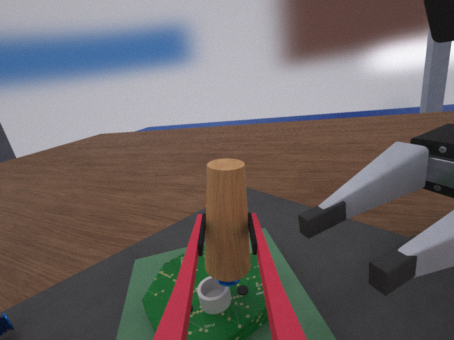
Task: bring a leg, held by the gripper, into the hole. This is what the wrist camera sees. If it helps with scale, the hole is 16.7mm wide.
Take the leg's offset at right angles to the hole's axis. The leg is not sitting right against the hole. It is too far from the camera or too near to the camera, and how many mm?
Too near to the camera, by 4 mm.

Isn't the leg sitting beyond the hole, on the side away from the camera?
No

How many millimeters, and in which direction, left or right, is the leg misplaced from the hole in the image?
11 mm, right

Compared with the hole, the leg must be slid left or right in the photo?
Left

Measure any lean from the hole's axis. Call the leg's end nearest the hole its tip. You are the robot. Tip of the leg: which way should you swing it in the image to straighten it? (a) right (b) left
a

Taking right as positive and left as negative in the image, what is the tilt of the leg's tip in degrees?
-7.5°
